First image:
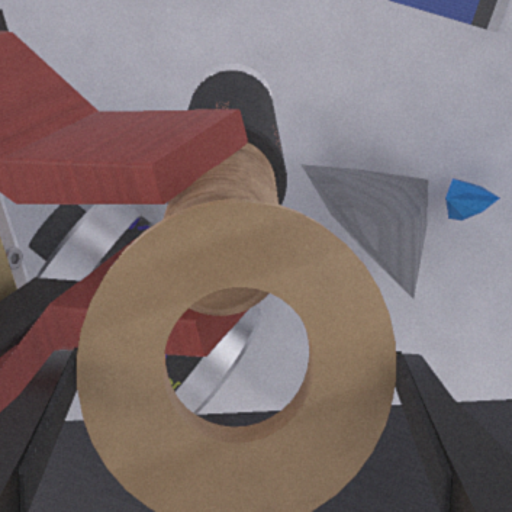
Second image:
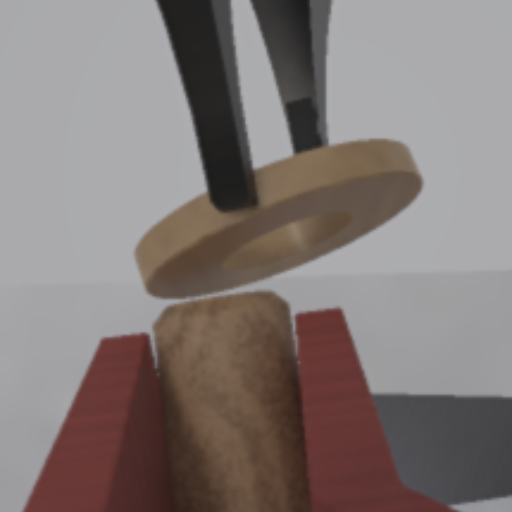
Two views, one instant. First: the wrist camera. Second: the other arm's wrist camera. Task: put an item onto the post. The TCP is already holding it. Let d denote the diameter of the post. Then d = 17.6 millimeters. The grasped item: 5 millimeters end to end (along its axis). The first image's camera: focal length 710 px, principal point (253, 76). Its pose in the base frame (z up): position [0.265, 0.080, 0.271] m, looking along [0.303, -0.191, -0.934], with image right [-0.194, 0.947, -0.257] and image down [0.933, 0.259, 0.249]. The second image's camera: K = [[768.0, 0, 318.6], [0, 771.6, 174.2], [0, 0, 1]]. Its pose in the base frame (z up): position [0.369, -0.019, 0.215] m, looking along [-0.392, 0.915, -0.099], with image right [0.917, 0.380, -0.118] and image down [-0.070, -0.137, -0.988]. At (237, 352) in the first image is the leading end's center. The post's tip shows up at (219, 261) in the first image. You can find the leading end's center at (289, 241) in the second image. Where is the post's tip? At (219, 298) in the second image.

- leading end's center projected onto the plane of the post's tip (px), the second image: (295, 286)
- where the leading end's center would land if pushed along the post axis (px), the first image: (237, 328)
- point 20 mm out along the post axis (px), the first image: (212, 341)
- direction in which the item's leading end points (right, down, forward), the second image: [0.37, 0.89, -0.28]
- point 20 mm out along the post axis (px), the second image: (199, 148)
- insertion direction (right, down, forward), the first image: [-0.01, -0.16, 0.99]
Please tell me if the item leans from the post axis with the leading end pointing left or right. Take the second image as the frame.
right
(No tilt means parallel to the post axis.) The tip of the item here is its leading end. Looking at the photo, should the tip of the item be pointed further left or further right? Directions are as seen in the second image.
It should be pointed further left.
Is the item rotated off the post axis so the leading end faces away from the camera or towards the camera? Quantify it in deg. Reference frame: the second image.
towards, 7.3°
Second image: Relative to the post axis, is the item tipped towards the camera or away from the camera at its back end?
away
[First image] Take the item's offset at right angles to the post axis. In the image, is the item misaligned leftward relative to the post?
No
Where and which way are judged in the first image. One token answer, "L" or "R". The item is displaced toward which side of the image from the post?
R
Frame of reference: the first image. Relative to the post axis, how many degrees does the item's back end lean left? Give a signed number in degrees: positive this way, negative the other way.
-2.6
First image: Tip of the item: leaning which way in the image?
Left
